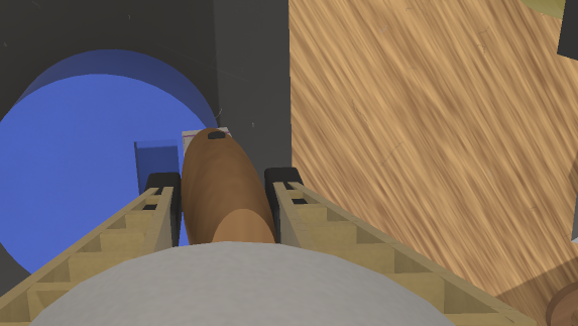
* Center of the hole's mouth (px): (158, 173)
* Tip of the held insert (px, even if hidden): (206, 163)
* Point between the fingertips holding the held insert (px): (223, 189)
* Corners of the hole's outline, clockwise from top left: (133, 141), (176, 139), (182, 203), (140, 205)
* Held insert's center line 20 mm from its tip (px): (217, 193)
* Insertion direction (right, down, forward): [0.05, -0.30, 0.95]
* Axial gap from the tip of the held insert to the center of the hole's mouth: 12.6 mm
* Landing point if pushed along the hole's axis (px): (204, 145)
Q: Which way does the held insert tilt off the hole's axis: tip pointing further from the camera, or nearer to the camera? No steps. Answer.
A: Further
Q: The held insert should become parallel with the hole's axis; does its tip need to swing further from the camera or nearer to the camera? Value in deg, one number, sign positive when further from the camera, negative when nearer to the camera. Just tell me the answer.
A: -2.2
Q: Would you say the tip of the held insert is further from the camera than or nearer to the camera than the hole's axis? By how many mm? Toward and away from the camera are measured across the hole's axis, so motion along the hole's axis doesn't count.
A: 8.9 mm nearer
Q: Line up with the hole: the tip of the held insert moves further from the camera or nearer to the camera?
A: Further
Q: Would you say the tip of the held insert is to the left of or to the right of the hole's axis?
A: Right
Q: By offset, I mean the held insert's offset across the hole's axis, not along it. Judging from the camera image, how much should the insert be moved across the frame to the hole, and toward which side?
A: 13.6 mm toward the left
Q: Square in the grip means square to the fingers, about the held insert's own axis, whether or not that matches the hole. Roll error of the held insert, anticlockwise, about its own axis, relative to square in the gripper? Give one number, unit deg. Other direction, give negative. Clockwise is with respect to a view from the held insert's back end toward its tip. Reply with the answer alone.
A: 0.2
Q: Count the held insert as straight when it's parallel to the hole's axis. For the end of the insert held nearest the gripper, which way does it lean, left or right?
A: right
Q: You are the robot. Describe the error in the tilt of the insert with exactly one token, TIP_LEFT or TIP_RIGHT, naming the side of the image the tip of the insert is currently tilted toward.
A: TIP_LEFT
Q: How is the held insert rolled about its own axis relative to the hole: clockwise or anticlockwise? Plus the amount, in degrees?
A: 0.0°
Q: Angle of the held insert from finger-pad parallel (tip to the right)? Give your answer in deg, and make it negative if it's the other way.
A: -7.8
